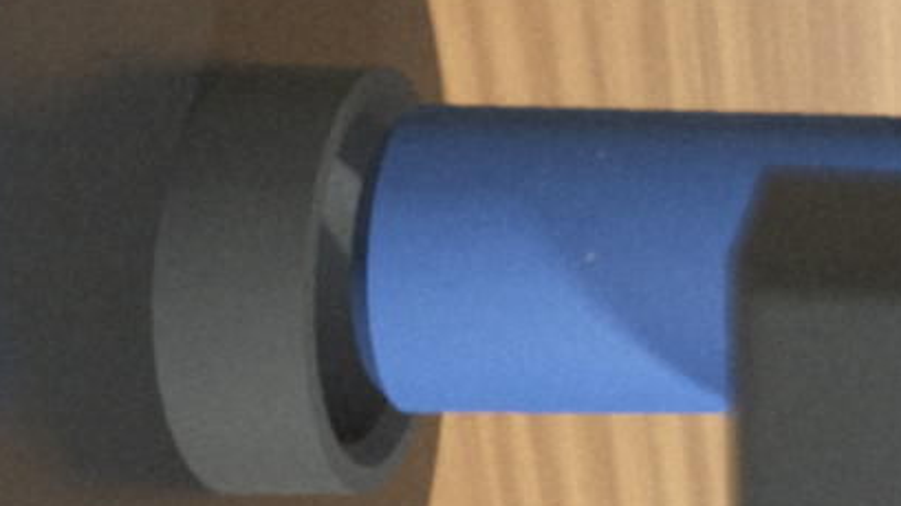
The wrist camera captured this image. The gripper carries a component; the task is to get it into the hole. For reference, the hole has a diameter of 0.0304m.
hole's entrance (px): [385, 277]
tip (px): [397, 256]
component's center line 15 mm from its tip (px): [567, 258]
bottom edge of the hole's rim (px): [377, 443]
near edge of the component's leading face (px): [351, 254]
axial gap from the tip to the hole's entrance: 1.9 mm
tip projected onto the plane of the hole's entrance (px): [375, 256]
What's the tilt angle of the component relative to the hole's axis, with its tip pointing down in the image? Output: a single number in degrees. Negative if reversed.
0
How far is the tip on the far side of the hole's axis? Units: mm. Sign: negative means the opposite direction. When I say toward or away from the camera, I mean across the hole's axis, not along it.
-2.8
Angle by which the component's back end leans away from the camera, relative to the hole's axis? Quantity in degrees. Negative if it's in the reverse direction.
0
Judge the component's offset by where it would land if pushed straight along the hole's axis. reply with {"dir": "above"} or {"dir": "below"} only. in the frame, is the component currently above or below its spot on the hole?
{"dir": "above"}
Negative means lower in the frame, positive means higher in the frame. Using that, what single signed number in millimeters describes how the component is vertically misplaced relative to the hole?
+1.9 mm
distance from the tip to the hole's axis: 3.4 mm
